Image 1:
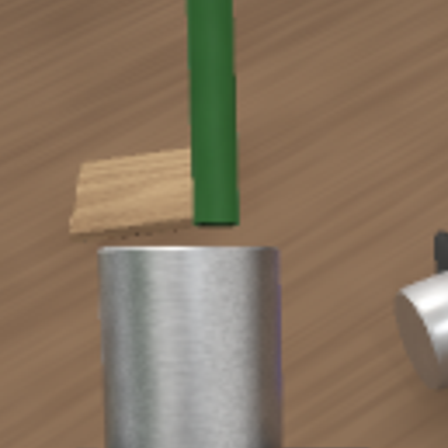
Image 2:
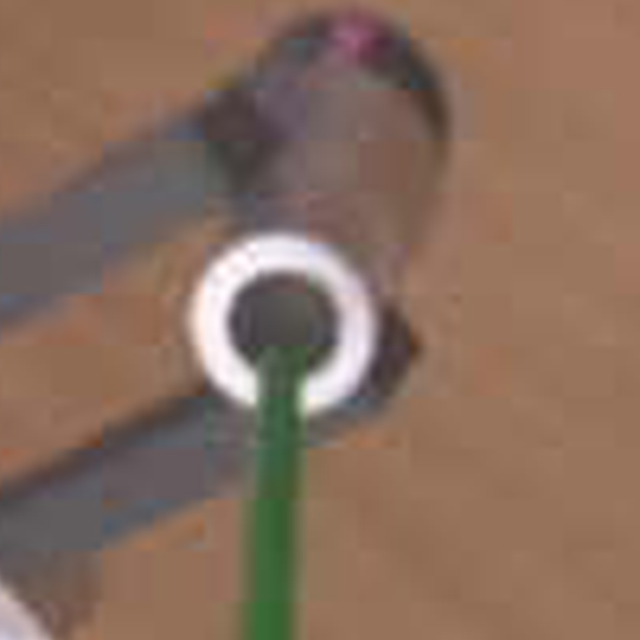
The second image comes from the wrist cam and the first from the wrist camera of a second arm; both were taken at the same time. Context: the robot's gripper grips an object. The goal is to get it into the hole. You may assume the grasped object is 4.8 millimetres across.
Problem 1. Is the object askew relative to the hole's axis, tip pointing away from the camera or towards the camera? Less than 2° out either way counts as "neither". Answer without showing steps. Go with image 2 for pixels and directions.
away

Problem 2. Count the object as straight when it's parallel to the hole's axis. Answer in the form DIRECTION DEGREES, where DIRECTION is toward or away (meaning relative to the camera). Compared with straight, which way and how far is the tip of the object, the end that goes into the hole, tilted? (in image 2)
away 5.4

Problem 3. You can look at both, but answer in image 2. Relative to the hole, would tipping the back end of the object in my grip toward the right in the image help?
No

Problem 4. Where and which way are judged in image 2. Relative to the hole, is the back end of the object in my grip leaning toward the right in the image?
Yes

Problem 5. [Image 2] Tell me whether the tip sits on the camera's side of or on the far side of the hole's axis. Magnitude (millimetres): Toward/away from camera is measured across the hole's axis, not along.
far side, 4.1 mm

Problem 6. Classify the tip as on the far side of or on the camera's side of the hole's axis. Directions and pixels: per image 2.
far side
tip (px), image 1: [216, 224]
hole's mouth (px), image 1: [189, 247]
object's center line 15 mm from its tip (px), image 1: [212, 80]
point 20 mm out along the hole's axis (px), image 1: [183, 53]
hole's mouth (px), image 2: [284, 327]
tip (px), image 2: [280, 372]
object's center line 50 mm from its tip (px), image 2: [270, 521]
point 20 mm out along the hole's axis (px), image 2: [265, 392]
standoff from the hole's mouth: 2.2 mm
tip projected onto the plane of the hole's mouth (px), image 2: [282, 365]
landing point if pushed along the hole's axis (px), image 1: [217, 246]
